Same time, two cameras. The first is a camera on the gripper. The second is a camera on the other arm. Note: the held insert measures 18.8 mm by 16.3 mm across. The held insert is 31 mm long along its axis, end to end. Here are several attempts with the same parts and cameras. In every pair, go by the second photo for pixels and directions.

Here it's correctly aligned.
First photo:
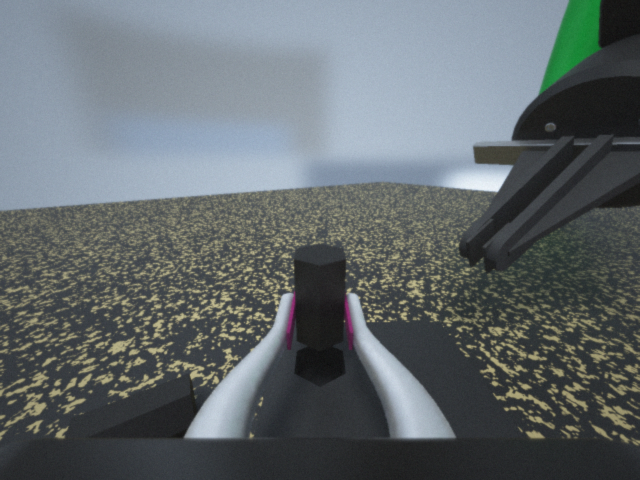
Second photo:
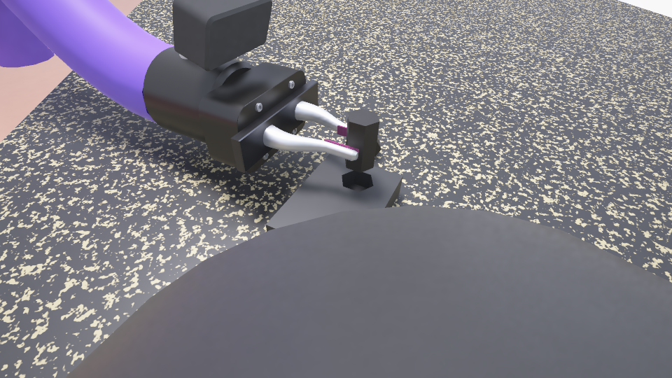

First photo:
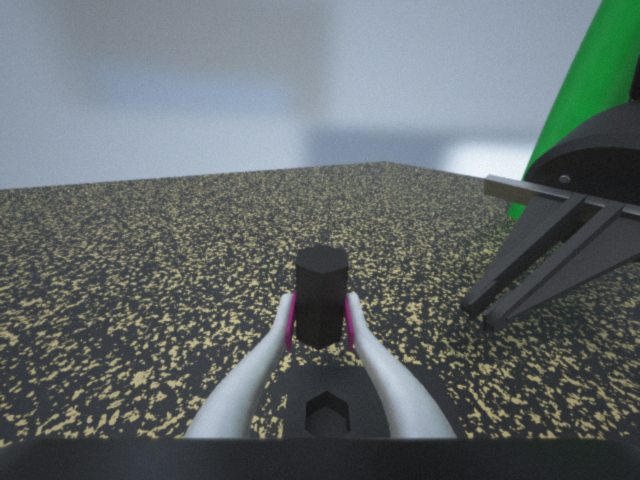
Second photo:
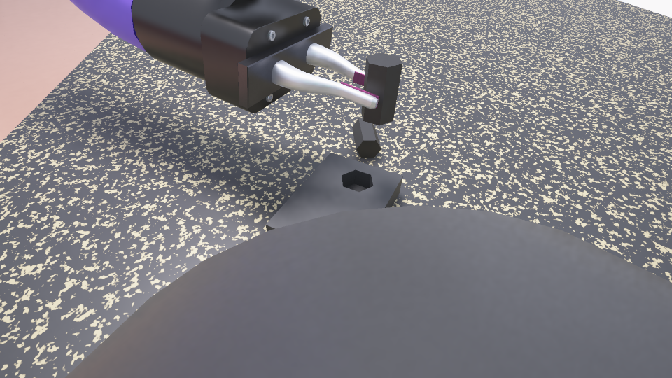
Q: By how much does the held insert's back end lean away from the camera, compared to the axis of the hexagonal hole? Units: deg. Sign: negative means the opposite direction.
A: 0
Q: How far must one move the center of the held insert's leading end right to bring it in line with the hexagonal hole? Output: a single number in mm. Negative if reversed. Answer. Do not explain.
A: -7.4
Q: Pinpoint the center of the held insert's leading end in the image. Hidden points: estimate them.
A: [377, 116]

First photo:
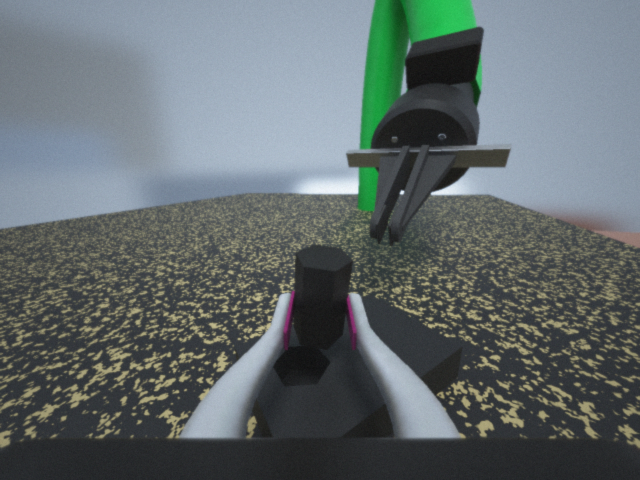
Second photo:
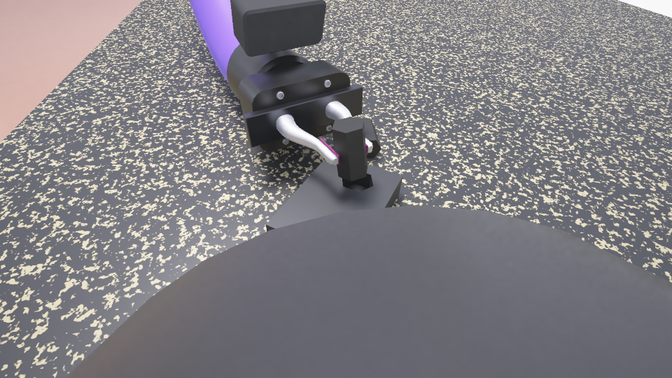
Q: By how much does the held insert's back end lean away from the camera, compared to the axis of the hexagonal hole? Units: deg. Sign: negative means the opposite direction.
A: 3
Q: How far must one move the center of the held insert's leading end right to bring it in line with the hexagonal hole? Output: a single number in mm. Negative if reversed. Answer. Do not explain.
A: 3.0
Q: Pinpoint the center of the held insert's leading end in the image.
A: [353, 172]

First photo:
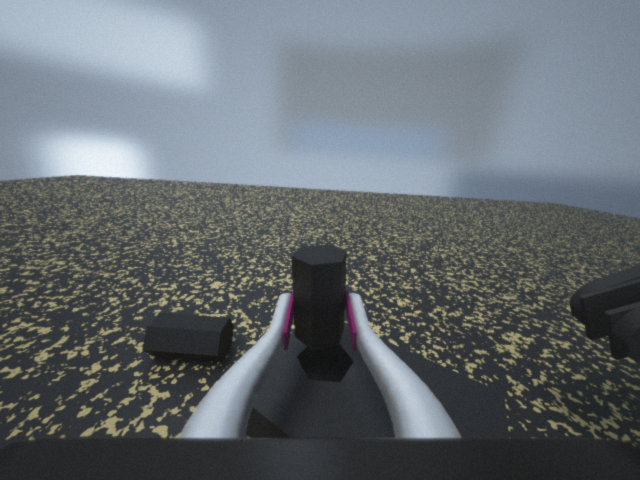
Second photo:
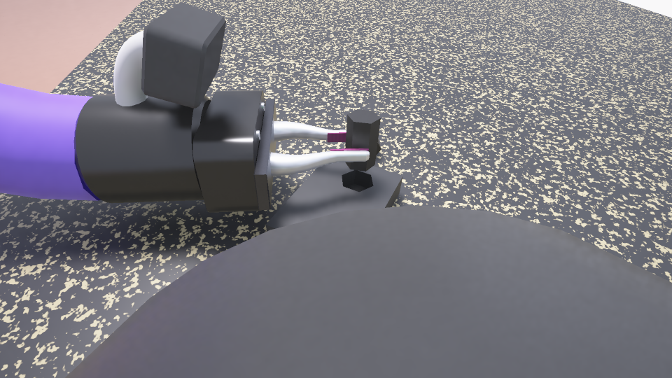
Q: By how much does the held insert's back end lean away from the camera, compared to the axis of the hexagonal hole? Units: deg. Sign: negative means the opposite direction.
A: 4
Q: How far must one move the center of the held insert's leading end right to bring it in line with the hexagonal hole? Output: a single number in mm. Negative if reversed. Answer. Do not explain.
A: -0.4
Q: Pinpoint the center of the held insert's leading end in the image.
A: [359, 163]

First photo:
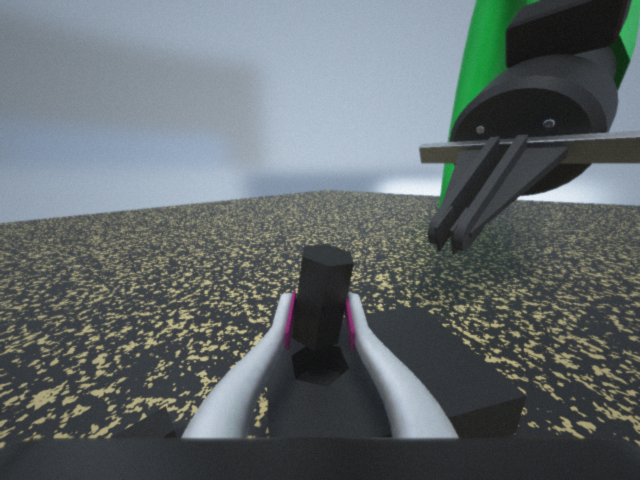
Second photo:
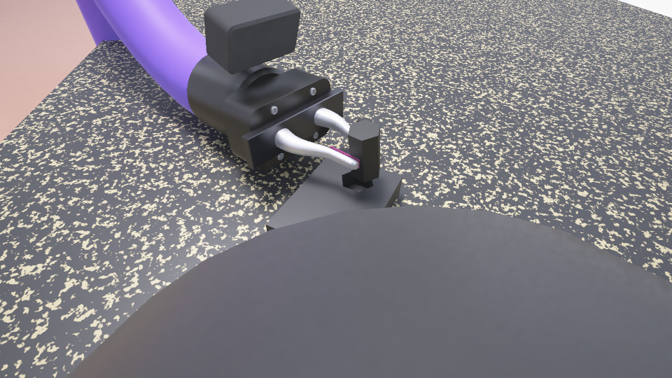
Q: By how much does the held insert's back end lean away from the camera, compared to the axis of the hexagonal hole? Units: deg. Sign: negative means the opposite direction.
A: -6
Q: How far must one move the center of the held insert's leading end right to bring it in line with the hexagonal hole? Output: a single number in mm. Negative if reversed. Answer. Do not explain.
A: -4.8
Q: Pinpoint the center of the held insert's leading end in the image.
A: [366, 171]

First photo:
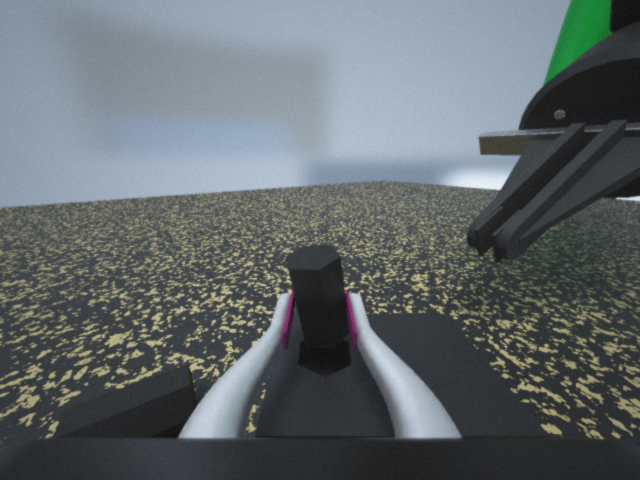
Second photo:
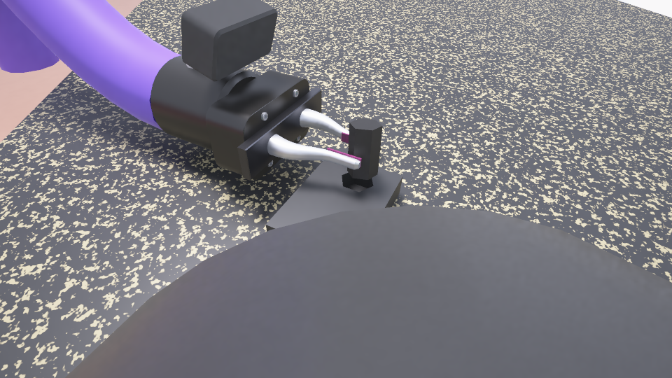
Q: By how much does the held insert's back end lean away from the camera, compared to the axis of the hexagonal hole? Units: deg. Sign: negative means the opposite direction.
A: 9
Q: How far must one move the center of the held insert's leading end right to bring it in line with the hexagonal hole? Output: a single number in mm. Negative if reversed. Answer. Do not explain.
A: -2.6
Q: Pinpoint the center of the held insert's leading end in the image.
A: [362, 172]
